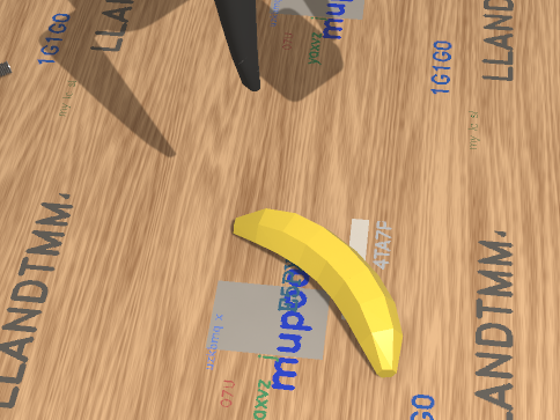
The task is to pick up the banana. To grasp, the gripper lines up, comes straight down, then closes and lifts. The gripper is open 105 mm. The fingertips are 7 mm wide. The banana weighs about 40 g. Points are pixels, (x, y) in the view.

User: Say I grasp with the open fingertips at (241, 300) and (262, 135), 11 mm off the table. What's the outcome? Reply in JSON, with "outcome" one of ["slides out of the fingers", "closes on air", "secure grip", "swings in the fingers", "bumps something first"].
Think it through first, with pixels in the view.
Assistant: Way in: clear.
The fingers overlap it by 6 mm from their tips.
They meet a corner or a slope.
That's too steep for friction to hold.
Answer: {"outcome": "slides out of the fingers"}
